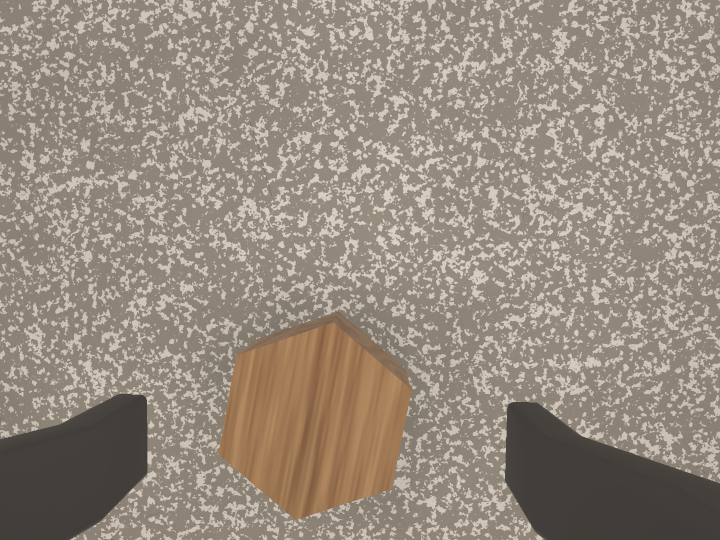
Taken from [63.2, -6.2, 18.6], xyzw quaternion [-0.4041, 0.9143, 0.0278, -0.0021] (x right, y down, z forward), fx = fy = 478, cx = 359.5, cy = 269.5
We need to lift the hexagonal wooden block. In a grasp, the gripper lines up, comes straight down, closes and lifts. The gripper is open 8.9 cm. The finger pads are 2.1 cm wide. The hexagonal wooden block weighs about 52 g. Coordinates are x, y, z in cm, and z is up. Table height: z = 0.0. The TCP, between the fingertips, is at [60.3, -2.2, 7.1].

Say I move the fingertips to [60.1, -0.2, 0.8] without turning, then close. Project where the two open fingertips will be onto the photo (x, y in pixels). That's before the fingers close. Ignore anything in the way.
[188, 409] and [422, 414]

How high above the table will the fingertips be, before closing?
0.8 cm

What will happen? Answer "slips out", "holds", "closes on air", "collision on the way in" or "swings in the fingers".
holds

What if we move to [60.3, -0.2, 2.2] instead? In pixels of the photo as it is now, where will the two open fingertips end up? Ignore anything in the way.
[170, 418] and [423, 423]

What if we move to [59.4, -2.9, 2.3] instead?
[241, 387] and [498, 392]
